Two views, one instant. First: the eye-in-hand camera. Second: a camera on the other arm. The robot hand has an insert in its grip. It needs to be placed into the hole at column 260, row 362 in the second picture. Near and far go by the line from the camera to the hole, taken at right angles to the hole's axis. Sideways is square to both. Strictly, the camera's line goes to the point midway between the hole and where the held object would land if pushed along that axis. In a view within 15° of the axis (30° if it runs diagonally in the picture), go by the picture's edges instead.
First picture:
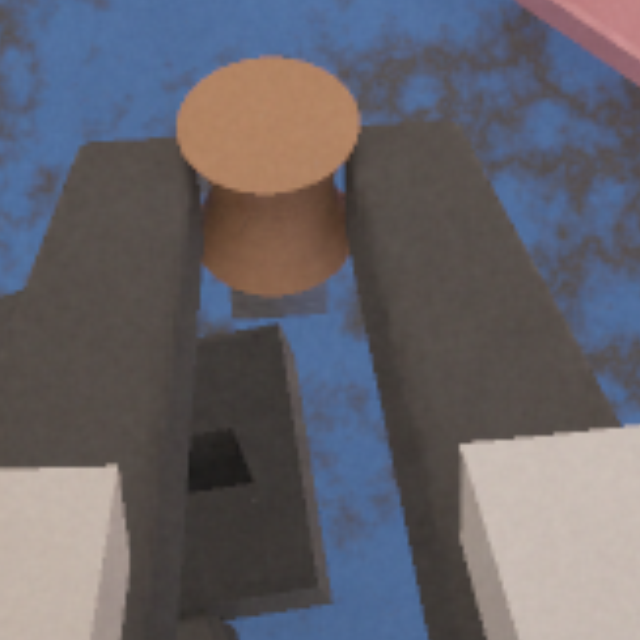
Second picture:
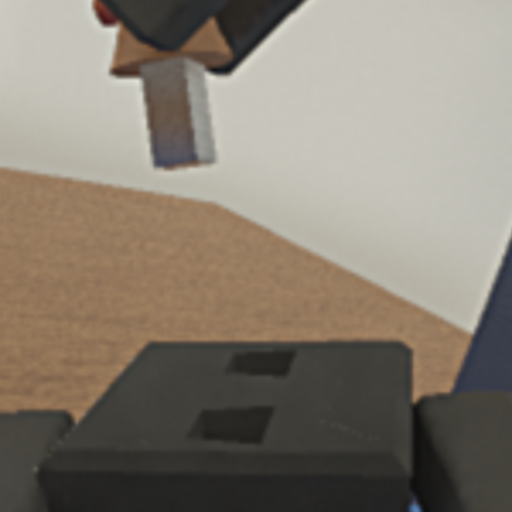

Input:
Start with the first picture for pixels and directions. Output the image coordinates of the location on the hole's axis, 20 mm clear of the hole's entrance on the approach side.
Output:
(167, 419)
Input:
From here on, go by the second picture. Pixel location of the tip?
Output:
(184, 166)
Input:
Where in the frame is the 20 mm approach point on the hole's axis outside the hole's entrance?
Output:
(254, 212)
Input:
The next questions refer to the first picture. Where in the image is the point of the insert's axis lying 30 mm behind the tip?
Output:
(269, 150)
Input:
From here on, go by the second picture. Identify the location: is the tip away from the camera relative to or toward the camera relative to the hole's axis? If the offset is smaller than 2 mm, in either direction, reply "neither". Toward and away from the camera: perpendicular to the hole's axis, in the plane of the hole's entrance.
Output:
Away
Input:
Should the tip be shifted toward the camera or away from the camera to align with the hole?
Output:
Toward
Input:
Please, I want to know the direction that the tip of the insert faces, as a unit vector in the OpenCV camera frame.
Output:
[0.14, 0.99, 0.07]
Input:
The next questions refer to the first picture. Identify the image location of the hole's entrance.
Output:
(202, 462)
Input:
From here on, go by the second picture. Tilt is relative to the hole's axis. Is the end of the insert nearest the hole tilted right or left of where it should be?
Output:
right
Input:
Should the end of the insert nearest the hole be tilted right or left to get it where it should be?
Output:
left
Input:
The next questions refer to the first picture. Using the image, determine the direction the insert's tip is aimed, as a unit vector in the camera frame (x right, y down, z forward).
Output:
[0.03, 0.67, 0.74]
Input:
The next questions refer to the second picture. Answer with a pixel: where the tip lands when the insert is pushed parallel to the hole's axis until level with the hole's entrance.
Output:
(193, 331)
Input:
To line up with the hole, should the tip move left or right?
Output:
Right
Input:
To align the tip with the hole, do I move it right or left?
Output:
Right
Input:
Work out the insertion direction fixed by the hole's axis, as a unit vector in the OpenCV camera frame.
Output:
[0.04, 0.97, 0.24]
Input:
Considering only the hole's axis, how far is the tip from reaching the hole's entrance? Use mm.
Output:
24.6 mm
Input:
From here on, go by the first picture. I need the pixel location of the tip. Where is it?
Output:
(278, 294)
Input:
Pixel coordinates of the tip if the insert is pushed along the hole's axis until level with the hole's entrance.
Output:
(308, 360)
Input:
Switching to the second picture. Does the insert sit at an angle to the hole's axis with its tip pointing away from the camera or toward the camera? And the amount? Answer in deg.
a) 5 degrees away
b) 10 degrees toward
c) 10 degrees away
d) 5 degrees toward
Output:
b
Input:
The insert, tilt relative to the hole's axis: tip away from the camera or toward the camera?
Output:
Toward
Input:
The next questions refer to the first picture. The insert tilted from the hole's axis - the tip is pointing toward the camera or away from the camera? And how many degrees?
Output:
Toward, 3 degrees
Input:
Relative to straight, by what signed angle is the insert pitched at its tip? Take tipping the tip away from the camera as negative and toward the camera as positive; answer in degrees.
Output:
+3°
